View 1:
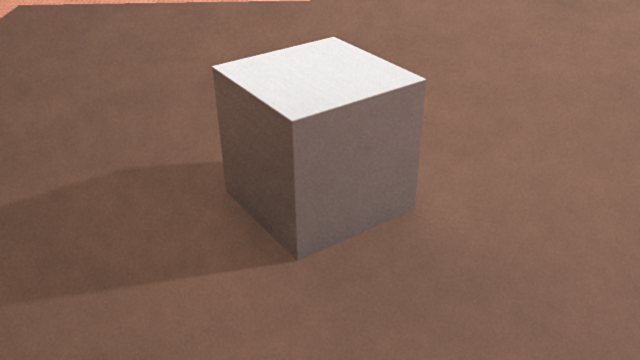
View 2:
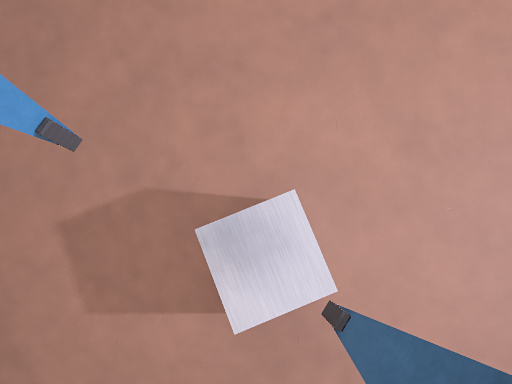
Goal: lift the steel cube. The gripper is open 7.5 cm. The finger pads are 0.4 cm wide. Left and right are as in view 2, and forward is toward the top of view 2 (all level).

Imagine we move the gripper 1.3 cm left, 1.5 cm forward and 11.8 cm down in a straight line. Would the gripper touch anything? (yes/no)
yes
